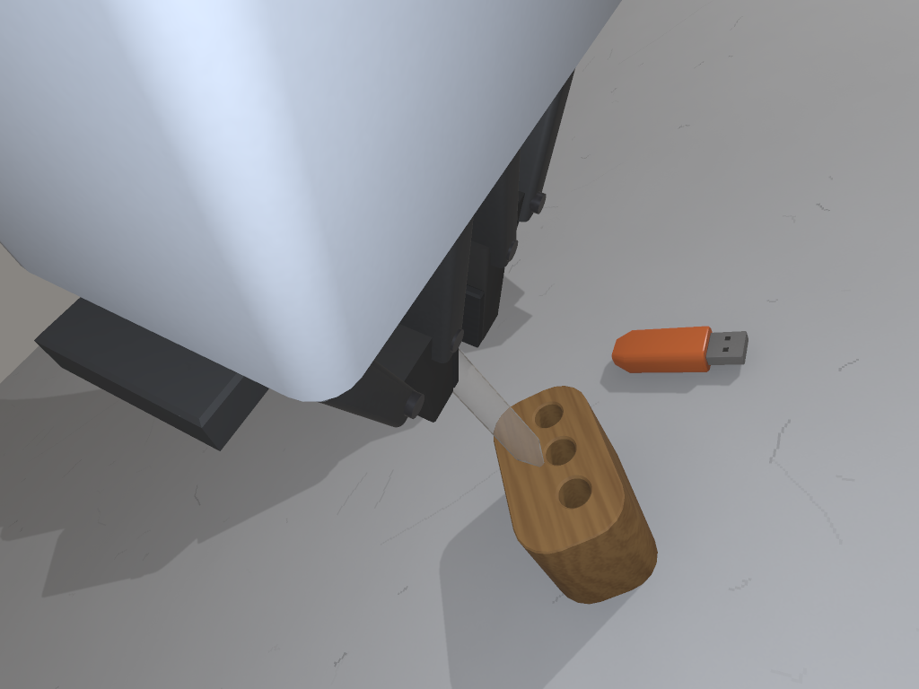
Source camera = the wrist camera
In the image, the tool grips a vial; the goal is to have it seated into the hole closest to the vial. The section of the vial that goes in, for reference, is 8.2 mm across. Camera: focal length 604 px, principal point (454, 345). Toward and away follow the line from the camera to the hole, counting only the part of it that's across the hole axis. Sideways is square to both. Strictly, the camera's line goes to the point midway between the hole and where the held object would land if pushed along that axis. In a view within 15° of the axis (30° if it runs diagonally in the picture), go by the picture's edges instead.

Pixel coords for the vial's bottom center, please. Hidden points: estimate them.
(540, 463)
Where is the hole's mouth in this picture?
(573, 491)
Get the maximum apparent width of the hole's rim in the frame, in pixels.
34 px
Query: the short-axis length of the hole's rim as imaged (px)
28 px
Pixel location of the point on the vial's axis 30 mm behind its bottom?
(477, 394)
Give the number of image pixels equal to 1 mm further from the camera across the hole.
2.9
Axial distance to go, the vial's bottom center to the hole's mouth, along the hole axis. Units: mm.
15 mm
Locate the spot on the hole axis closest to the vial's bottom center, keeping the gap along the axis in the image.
(552, 461)
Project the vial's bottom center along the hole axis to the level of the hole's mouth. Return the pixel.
(561, 493)
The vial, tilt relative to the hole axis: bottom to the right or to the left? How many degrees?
Right, 6 degrees
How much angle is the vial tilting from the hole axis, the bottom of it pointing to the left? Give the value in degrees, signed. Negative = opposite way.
-6
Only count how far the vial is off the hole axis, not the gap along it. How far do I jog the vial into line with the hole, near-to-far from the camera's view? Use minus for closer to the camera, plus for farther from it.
-2 mm
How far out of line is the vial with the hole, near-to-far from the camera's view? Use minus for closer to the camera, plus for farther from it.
+2 mm
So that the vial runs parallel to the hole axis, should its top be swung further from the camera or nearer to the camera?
Nearer
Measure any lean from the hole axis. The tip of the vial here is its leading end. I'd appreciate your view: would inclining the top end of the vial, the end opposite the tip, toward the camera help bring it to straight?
Yes
